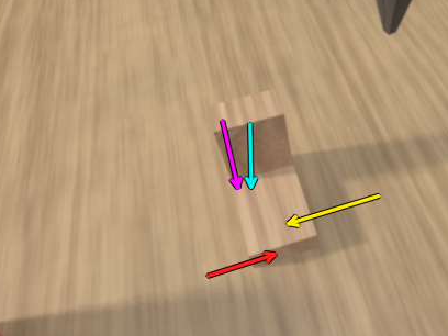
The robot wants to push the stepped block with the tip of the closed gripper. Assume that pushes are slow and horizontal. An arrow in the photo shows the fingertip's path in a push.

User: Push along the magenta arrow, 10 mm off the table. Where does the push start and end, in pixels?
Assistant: From [222, 121] to [238, 187]

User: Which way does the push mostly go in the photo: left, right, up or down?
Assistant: down

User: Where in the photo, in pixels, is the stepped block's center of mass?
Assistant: [262, 171]

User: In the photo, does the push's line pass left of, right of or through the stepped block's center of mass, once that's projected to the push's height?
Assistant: Left of it

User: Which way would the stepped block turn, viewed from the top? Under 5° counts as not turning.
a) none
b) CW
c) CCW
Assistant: c
